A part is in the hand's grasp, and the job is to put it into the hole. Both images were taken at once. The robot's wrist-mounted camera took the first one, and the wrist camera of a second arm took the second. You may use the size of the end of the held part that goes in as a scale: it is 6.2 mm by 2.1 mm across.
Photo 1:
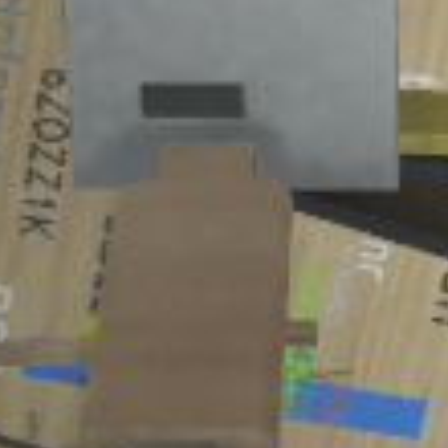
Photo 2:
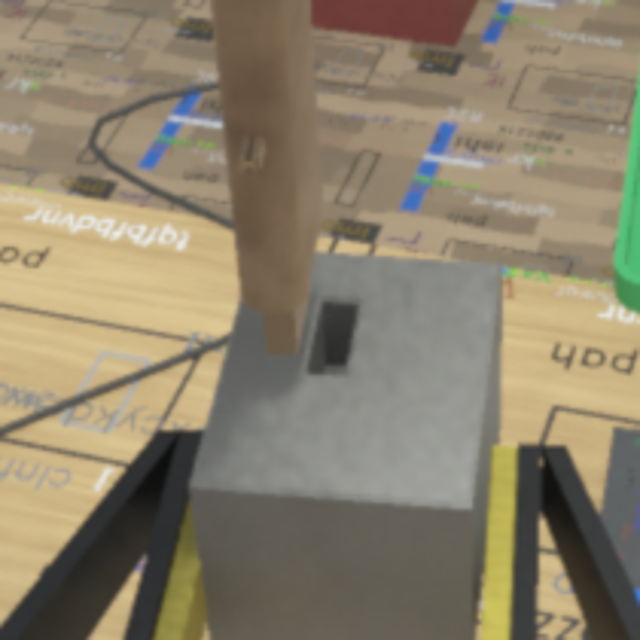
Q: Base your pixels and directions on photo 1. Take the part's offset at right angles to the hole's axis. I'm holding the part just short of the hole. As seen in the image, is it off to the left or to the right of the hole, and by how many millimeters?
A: To the right, 2 mm

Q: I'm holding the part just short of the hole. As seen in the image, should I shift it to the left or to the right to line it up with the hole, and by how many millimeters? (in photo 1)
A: To the left, 2 mm

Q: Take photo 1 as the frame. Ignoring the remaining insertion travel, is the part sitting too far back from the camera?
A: Yes.
